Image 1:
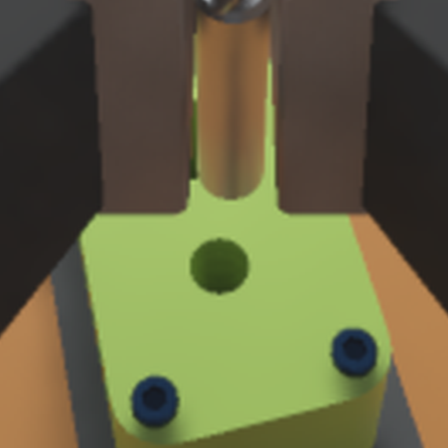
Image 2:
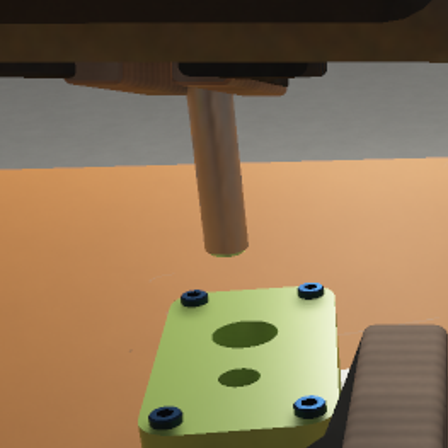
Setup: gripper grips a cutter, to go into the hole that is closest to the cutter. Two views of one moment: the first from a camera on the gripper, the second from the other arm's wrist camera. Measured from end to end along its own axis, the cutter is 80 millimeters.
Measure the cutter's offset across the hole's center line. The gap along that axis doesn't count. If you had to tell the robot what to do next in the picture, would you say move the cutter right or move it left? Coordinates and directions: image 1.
I'd say move it left.
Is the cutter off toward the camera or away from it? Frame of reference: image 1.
toward
